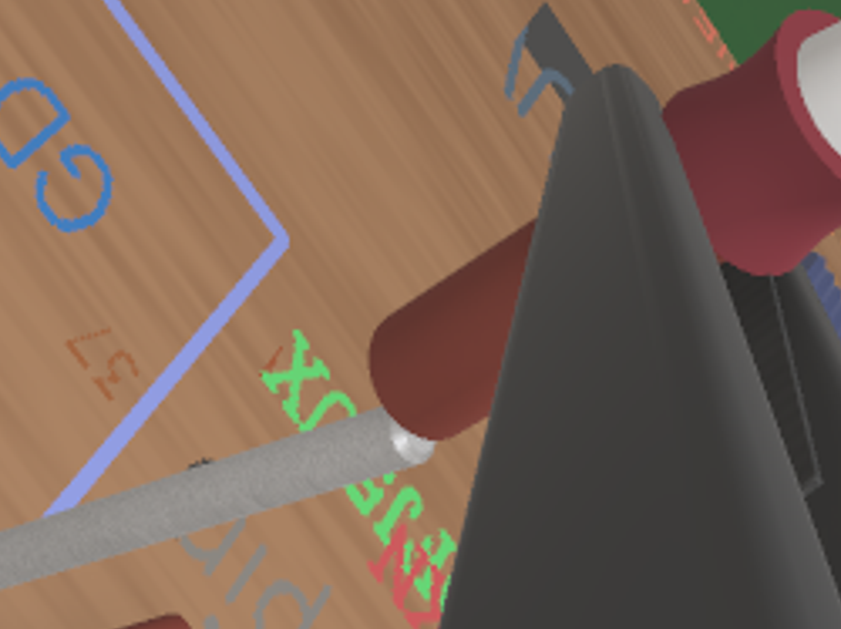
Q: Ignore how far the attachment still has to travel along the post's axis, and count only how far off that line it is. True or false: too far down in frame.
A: False

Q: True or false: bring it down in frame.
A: True

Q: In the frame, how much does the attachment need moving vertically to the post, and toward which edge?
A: 3.9 mm, toward the bottom edge

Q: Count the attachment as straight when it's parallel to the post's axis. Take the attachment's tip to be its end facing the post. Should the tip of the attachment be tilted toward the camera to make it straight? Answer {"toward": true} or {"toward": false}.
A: {"toward": true}

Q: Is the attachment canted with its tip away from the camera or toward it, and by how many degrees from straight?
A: Tip away from the camera, 6°

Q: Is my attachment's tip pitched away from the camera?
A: Yes.

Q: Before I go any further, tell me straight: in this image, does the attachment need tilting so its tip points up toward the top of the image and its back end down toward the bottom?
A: Yes

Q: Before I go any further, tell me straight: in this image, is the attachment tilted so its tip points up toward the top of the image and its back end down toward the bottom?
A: No

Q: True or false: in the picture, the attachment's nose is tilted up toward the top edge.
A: False
